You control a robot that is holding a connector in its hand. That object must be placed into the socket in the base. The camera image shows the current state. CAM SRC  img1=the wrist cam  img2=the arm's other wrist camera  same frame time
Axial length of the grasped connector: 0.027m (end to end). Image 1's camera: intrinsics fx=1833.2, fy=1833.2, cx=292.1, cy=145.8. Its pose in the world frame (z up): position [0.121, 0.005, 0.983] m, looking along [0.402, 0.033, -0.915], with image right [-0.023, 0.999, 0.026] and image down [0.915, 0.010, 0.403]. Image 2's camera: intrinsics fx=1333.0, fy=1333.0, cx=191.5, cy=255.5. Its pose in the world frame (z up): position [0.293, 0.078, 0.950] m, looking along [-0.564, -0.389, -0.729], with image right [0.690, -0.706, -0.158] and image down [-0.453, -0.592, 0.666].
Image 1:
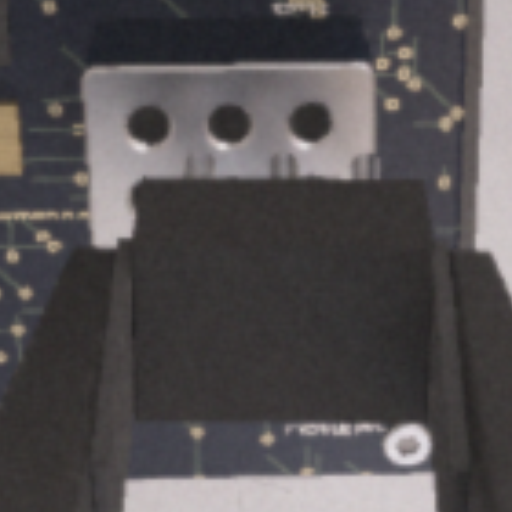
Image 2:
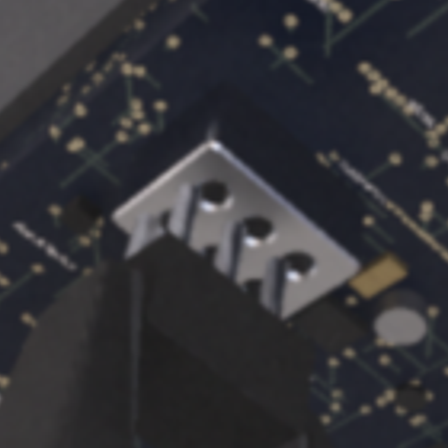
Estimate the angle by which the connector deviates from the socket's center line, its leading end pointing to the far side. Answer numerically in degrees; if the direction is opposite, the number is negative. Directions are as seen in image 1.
+2

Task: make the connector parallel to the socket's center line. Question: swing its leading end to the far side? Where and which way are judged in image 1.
no

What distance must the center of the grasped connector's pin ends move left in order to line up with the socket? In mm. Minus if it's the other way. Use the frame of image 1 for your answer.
+5.1

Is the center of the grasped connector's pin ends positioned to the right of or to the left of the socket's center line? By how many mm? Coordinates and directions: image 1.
right, 5.1 mm

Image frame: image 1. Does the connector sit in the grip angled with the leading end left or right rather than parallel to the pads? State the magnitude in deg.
0 deg

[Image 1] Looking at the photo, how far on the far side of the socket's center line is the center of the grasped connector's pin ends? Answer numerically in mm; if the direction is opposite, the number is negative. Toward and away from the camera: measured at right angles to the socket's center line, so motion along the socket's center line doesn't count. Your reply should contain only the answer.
+2.0

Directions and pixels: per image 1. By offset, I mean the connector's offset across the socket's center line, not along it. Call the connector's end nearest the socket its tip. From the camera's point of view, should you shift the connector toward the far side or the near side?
The near side
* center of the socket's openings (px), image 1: (230, 163)
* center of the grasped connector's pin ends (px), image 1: (282, 204)
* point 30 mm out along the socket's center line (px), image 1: (228, 308)
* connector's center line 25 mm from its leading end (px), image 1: (281, 322)
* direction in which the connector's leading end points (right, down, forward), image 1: [0.00, -0.37, 0.93]
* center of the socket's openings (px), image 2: (236, 245)
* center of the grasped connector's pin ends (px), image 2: (213, 243)
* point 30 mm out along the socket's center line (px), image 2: (202, 411)
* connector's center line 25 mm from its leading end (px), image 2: (180, 391)
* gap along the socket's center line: 5.6 mm
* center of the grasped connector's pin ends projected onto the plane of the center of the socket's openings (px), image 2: (219, 215)
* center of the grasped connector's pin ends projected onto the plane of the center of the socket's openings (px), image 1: (281, 180)

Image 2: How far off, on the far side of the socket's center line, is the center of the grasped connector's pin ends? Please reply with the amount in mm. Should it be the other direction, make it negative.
-4.6

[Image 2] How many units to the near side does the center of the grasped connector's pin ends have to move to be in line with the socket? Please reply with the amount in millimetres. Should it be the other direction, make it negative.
-4.6

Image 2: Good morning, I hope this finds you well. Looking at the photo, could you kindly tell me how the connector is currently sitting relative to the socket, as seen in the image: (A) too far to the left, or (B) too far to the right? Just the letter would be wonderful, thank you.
A
